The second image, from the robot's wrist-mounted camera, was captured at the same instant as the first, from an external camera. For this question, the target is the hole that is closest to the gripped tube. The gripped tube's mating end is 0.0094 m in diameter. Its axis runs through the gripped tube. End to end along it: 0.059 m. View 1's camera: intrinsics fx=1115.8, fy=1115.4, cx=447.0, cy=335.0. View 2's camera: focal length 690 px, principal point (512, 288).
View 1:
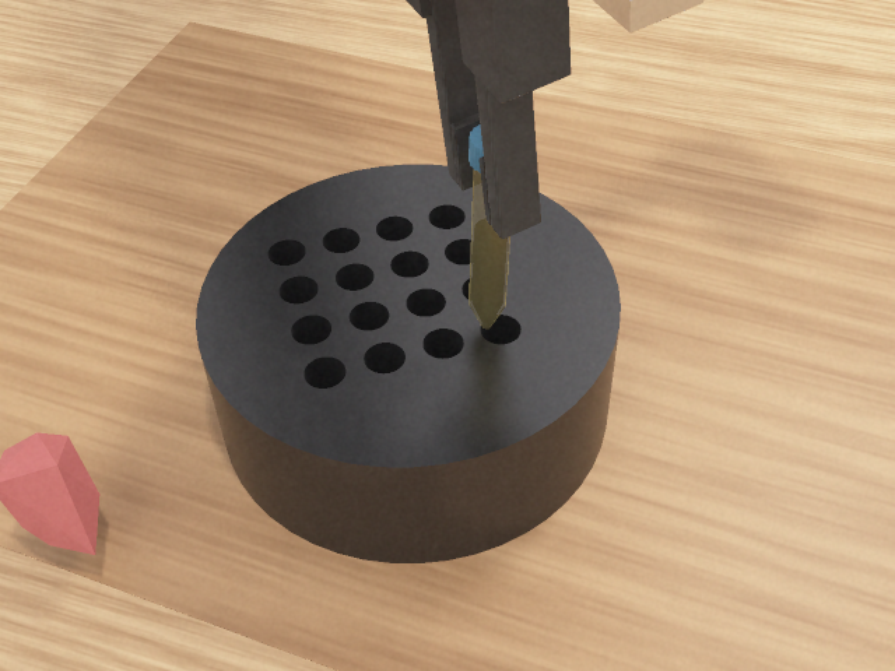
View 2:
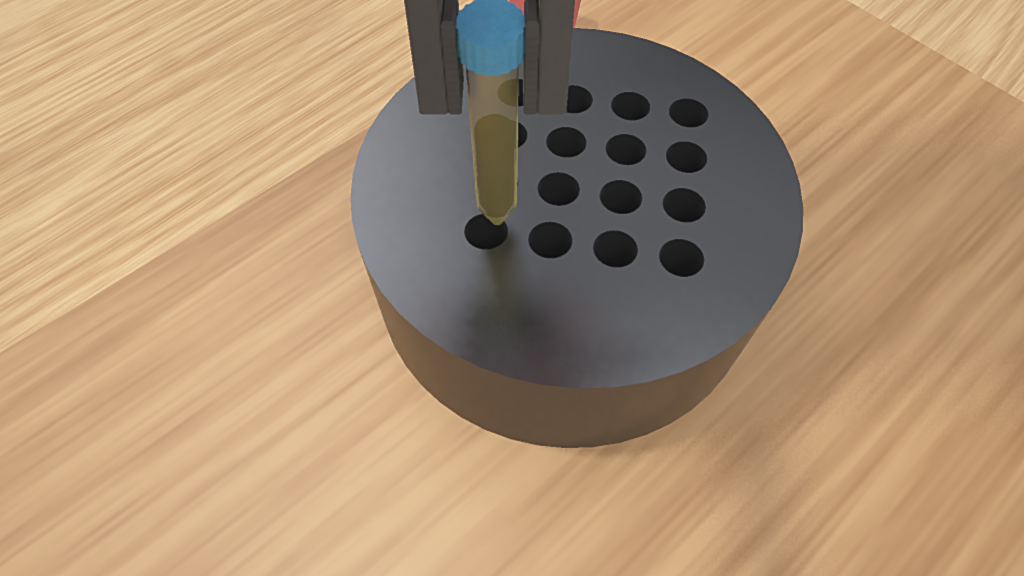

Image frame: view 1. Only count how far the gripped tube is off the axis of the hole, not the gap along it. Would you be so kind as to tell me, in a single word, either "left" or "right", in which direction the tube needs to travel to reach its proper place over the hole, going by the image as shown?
right

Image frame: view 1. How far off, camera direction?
1 mm too far from the camera.

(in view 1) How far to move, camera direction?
1 mm toward the camera.

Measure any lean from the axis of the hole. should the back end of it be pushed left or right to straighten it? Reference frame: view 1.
left
